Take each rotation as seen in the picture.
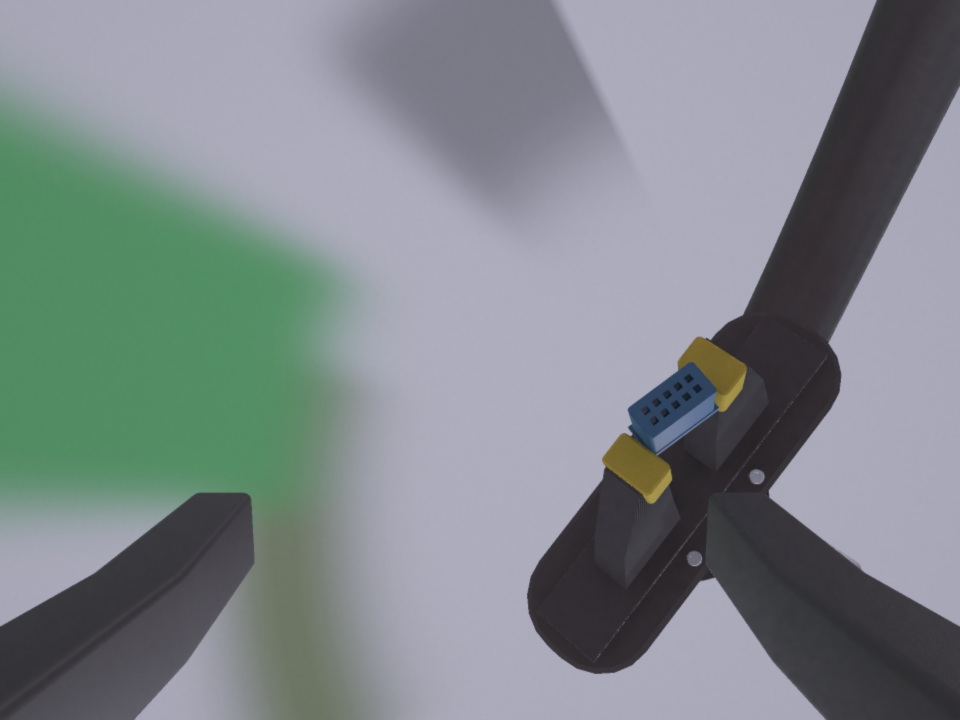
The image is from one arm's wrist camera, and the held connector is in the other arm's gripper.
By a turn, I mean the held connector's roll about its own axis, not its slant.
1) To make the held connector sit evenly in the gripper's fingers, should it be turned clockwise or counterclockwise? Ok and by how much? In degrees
15° counterclockwise
